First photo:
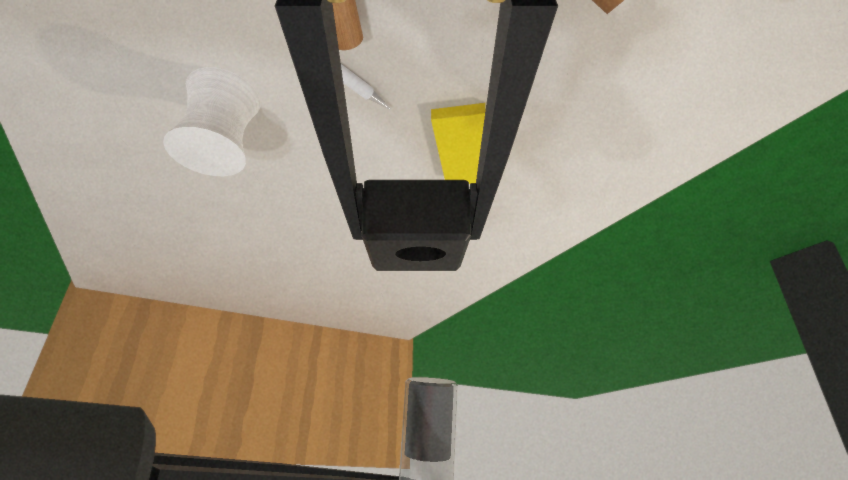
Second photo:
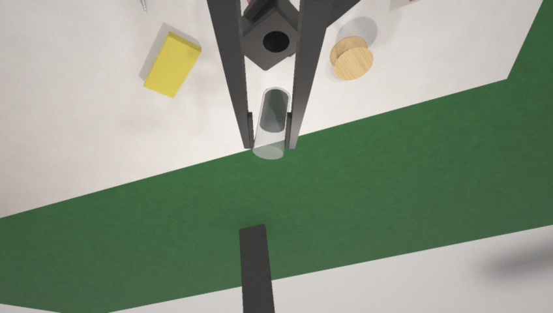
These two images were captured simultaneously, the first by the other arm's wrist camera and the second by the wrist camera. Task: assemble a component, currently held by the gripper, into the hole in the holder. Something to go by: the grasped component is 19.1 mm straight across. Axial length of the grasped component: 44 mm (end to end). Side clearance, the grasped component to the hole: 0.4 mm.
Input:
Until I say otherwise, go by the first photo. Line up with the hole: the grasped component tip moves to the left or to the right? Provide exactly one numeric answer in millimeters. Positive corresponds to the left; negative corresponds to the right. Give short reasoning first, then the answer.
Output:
Tip at [431, 380], hole at [420, 254]
Gap along the axis ≈ 46.8 mm
Pushed straight in, it lands at [430, 256]
Its miss has a component of 9.6 px to the right
Scale that way ≈ 2.54 px/mm
Offset = 9.6 / 2.54 = 3.8 mm
=> 3.8

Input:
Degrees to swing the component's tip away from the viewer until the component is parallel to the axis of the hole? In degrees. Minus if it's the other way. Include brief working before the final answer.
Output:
Tip at [431, 380]
30 mm back along its center line: [426, 470]
If it were straight, that would be at [432, 472]
The difference has a component of 1.8 px away from the viewer
At about 0.48 px/mm, that's 1.8 / 0.48 = 3.8 mm
Its rear end leans asin(3.8 / 30) = 7° that way, so its tip points toward the viewer
=> 7

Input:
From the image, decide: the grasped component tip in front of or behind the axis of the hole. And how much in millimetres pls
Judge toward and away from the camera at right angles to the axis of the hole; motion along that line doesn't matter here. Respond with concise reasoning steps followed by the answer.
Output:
The first photo: tip at [431, 380], hole at [420, 254]
The second photo: tip at [277, 95], hole at [276, 42]
Let g be the gap along the axis, d the offset away from the first photo's camera, and s the offset to the right in the first photo
s ≈ 3.8 mm
In the first photo it looks 45.7 mm out along the axis: 0.96 g + 0.29 d = 45.7
In the second photo it looks 0.1 mm across the axis (right is positive): -0.74 d + 0.67 s = 0.1
Solving: g = 46.6 mm, d = 3.3 mm
=> Behind, 3.3 mm
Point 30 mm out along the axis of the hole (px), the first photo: [420, 332]
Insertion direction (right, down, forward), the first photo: [0.00, -0.94, 0.33]
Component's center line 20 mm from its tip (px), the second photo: [273, 119]
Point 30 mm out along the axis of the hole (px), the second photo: [276, 71]
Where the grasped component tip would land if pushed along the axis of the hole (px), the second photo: [276, 47]
